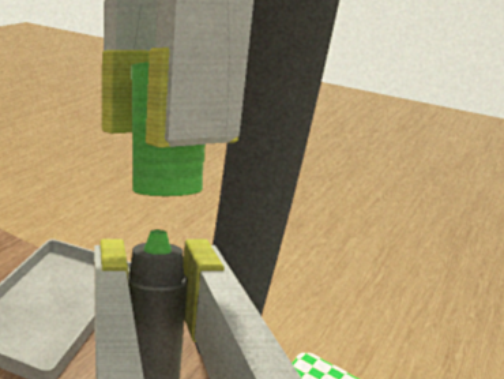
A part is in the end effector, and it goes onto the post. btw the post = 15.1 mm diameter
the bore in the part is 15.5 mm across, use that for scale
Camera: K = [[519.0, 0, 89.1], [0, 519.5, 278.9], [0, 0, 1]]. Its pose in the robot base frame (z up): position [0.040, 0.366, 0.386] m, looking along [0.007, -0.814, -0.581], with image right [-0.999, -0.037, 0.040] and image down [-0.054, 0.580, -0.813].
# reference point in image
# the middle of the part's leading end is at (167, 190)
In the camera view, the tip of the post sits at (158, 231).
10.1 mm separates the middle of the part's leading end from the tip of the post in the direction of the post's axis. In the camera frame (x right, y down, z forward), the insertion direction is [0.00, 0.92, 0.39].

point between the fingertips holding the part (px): (164, 136)
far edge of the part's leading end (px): (167, 185)
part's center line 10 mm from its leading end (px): (167, 152)
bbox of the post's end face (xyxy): [149, 229, 166, 234]
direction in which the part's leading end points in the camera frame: [0.03, 0.95, 0.32]
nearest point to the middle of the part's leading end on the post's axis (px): (160, 194)
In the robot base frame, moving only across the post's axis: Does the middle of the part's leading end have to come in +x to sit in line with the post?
yes
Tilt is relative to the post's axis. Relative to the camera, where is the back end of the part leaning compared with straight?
Away from the camera
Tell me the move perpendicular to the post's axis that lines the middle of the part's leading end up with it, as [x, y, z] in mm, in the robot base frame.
[2.2, 4.1, 0.8]
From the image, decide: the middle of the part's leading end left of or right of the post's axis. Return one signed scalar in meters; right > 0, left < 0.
+0.0017
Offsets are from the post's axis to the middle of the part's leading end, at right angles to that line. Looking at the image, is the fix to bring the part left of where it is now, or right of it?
The fix is to bring it left.
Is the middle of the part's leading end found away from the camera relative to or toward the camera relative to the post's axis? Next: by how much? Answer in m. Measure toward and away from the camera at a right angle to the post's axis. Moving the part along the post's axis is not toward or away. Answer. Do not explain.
0.0044 m away
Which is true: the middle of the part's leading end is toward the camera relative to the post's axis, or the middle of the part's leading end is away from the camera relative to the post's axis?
away
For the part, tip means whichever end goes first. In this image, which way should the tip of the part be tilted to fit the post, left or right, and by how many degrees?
Left, 2.3 degrees
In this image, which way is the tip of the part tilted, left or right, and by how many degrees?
Right, 2.3 degrees
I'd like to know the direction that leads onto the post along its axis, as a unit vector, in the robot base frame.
[-0.05, 0.22, -0.97]
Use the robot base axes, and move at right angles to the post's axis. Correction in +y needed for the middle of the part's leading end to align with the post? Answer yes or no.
yes
